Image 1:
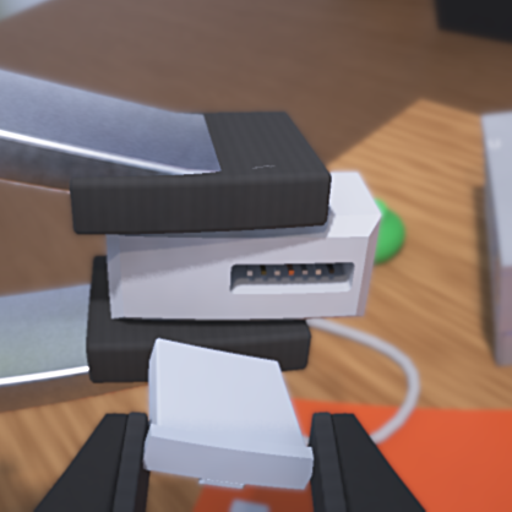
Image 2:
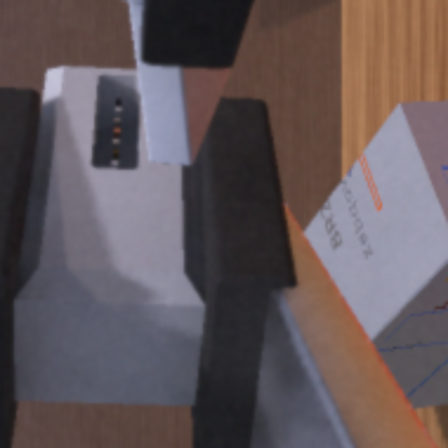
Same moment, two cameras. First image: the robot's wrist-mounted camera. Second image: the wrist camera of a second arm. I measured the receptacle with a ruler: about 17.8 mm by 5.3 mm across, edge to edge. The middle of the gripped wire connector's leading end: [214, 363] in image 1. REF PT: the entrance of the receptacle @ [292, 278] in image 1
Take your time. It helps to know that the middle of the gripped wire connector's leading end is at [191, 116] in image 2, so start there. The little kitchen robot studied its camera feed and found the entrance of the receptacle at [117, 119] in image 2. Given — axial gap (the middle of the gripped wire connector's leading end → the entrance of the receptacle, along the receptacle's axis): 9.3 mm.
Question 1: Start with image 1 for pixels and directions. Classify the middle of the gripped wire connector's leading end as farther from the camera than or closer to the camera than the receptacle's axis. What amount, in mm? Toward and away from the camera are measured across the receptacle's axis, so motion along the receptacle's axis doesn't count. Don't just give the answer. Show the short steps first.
Image 1: leading end at [214, 363], receptacle at [292, 278]
Image 2: leading end at [191, 116], receptacle at [117, 119]
Let g be the gap along the axis, d the offset away from image 1's camera, and s the offset to the right in image 1
s ≈ -12.3 mm
In image 1 it looks 9.0 mm out along the axis: 0.59 g + 0.8 d + 0.1 s = 9.0
In image 2 it looks 7.7 mm across the axis (right is positive): 0.99 d - 0.15 s = 7.7
Solving: g = 9.3 mm, d = 5.9 mm
Final answer: 5.9 mm farther
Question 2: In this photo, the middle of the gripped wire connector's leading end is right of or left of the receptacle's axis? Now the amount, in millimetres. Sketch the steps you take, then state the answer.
Leading end at [214, 363], receptacle at [292, 278]
Gap along the axis ≈ 9.3 mm
Pushed straight in, it lands at [212, 321]
Its miss has a component of 85.3 px left
Scale that way ≈ 6.94 px/mm
Offset = 85.3 / 6.94 = 12.3 mm
Final answer: 12.3 mm left
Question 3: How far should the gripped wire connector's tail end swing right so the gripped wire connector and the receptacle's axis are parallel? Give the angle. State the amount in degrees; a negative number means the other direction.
-5
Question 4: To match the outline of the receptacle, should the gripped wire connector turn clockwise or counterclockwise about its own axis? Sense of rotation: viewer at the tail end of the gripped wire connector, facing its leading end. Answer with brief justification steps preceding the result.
Across its leading end, its midline runs from [152, 350] to [273, 373]
Matched to the receptacle, that would run from [150, 364] to [276, 360]
So it's rolled about 16° clockwise
Final answer: Counterclockwise
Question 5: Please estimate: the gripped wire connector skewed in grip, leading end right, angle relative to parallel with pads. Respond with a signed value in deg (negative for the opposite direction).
-6
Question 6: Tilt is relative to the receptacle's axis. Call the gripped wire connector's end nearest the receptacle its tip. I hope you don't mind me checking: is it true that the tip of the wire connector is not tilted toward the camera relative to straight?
Yes
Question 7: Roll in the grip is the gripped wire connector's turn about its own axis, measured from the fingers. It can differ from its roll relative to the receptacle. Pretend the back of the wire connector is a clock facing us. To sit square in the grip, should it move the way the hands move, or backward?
It should move backward, 17°.
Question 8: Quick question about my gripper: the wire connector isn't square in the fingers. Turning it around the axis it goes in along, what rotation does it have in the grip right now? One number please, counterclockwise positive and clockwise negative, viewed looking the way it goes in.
-17°
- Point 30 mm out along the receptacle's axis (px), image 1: [331, 438]
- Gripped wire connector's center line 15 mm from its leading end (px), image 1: [225, 433]
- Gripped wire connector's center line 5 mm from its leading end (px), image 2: [187, 76]
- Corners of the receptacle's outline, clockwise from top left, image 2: [98, 74], [141, 76], [139, 170], [90, 168]
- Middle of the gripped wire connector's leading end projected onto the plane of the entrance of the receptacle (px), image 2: [185, 186]
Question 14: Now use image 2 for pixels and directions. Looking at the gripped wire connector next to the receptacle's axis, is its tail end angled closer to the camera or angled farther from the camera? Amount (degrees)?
3 degrees farther
